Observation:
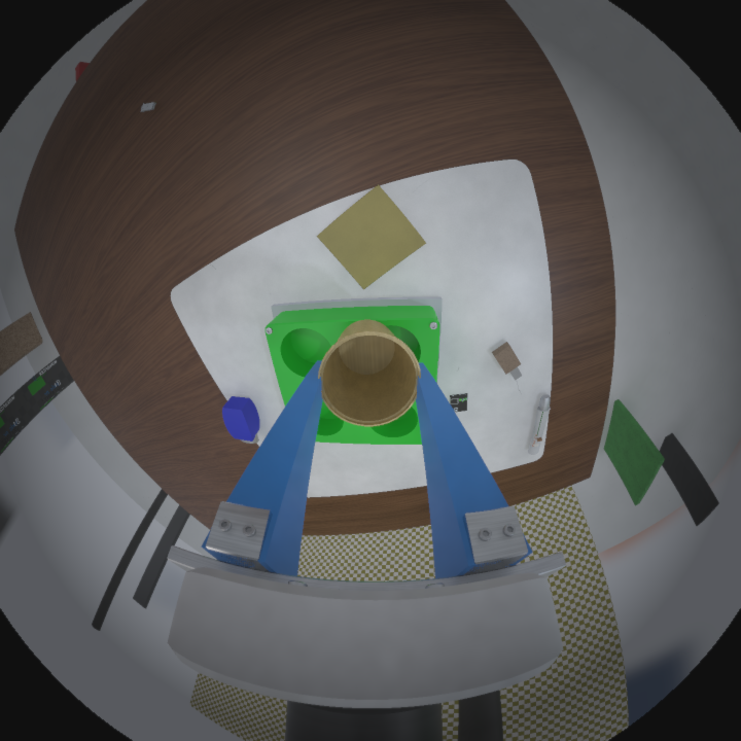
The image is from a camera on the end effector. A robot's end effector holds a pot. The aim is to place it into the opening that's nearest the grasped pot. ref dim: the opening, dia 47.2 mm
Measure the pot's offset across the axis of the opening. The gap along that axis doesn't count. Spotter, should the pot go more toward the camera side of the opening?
No
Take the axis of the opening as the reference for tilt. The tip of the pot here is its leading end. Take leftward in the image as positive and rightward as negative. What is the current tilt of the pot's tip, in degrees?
6°
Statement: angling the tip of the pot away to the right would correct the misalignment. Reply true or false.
true
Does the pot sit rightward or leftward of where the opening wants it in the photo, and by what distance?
Leftward, 19.4 mm
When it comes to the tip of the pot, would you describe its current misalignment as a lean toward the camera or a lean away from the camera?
Away
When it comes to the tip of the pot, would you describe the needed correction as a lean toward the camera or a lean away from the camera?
Toward
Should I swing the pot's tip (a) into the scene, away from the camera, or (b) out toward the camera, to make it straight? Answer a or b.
b
